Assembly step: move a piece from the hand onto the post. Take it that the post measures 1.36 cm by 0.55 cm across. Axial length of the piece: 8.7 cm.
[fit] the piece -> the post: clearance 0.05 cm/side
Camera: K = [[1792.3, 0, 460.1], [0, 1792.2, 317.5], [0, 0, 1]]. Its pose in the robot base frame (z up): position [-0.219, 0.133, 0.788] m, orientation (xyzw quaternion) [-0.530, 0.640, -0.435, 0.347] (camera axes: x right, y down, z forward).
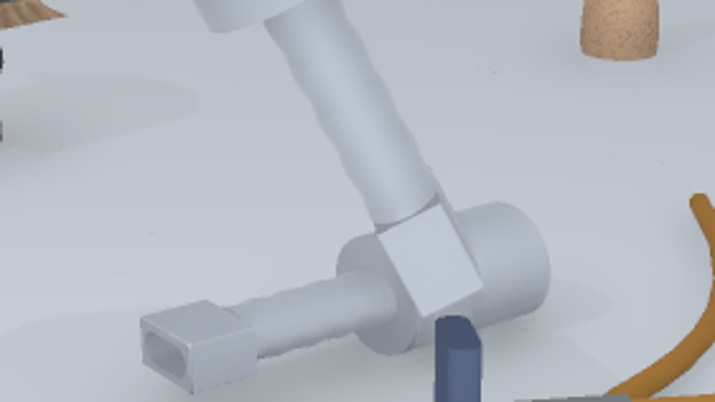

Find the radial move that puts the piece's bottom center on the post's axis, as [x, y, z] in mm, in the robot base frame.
[-0.1, -1.7, 0.0]
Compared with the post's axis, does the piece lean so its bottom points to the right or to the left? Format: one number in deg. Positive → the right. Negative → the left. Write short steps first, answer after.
Bottom at (448, 281)
30 mm back along its center line: (355, 110)
If it were straight, that would be at (450, 86)
The difference has a component of 94.7 px to the left
At about 6.97 px/mm, that's 94.7 / 6.97 = 13.6 mm
Its top leans asin(13.6 / 30) = 27° that way, so its bottom points to the right
Answer: 27
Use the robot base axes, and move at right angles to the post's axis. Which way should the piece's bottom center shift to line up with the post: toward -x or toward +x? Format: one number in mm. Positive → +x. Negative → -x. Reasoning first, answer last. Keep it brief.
Move to the right ≈ 1.7 mm, along [-0.20, -0.98, 0.00]
Move further from the camera ≈ 0.3 mm, along [0.98, -0.20, 0.00]
x: 1.7 × -0.2 + 0.3 × 0.98 = 0.0 mm
Answer: 0.0
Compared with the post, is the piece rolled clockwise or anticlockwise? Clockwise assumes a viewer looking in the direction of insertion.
Clockwise
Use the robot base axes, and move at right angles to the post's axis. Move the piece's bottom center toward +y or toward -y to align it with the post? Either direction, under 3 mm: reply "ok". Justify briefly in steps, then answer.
Move to the right ≈ 1.7 mm, along [-0.20, -0.98, 0.00]
Move further from the camera ≈ 0.3 mm, along [0.98, -0.20, 0.00]
y: 1.7 × -0.98 + 0.3 × -0.2 = -1.7 mm
Answer: ok
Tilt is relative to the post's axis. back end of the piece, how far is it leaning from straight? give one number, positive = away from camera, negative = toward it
-3°
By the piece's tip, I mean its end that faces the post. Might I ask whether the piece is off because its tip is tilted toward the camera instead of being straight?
No
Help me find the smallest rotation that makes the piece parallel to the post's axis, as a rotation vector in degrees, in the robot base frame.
[27, -2, 0]
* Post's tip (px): (458, 332)
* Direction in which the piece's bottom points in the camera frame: [0.44, 0.81, 0.39]
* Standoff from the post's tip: 8.4 mm
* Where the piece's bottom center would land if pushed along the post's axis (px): (447, 332)
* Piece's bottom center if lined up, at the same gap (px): (459, 280)
